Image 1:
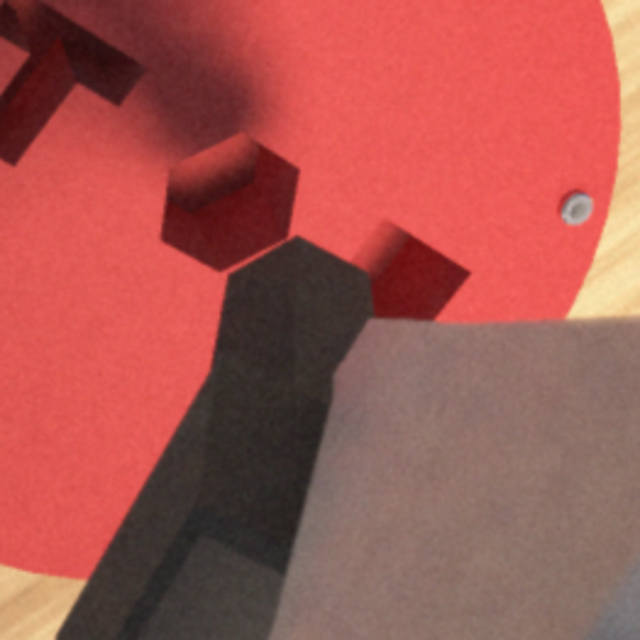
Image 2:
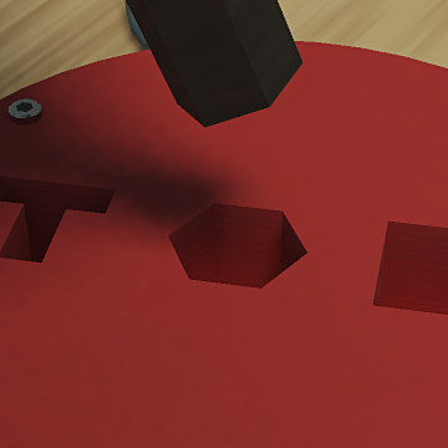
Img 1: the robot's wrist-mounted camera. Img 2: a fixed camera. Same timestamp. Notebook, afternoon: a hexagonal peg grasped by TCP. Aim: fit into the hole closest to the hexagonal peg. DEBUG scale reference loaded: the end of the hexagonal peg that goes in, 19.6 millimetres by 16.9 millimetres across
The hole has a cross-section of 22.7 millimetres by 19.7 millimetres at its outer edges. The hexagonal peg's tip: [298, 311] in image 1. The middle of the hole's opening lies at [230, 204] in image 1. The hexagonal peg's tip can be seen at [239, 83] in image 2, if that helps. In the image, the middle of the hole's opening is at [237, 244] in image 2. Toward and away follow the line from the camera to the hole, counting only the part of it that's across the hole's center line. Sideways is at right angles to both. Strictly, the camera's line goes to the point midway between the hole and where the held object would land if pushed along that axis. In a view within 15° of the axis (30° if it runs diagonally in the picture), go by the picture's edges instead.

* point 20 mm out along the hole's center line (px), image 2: [237, 140]

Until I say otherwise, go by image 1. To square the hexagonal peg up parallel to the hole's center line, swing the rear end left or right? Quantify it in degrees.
right, 12.7 degrees
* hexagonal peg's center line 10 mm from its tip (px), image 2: [213, 26]
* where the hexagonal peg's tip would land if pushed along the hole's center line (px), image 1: [234, 199]
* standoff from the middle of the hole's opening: 29.3 mm
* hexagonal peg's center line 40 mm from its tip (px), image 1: [294, 512]

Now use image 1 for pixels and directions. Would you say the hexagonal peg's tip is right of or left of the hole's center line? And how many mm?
right, 0.7 mm

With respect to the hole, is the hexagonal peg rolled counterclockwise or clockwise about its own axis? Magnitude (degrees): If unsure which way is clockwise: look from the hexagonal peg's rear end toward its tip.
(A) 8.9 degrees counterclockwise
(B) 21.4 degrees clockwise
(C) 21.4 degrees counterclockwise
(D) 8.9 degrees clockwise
A

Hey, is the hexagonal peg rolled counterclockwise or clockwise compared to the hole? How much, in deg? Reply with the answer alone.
counterclockwise, 8.9 degrees
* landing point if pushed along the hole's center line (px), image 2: [237, 240]
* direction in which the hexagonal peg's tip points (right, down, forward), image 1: [-0.01, -0.20, 0.98]

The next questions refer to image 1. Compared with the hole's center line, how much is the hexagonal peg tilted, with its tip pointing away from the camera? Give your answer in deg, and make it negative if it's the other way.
17.6

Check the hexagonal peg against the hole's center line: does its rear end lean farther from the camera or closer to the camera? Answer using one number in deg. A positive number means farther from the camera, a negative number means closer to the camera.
-17.6
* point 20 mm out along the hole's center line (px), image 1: [272, 276]

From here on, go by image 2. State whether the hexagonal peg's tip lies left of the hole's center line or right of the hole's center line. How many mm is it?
right, 0.1 mm

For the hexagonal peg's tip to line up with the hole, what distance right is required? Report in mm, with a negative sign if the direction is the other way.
-0.1

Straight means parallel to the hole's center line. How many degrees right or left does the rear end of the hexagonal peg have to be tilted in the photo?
21.6° right.
